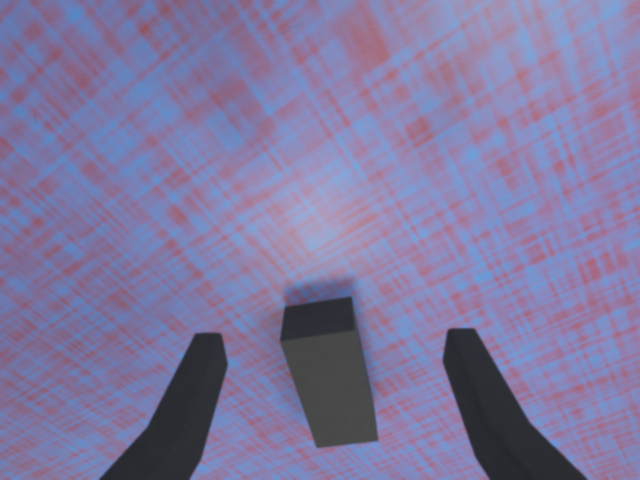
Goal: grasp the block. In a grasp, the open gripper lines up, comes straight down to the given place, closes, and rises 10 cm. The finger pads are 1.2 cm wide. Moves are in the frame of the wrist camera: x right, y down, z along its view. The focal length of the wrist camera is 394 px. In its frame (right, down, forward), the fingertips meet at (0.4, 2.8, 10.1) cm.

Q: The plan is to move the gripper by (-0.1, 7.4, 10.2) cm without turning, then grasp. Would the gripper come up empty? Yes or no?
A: Yes

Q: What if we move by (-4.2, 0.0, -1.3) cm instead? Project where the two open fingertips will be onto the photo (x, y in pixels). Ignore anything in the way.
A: (24, 365) and (272, 361)

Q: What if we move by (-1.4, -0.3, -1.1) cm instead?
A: (152, 351) and (396, 347)

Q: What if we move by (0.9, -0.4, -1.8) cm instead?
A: (245, 352) and (512, 348)

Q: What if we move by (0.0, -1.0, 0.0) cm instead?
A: (225, 313) and (444, 308)

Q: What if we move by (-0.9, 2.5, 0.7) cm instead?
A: (198, 433) and (403, 430)

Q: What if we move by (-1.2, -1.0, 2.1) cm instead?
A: (203, 298) and (383, 294)
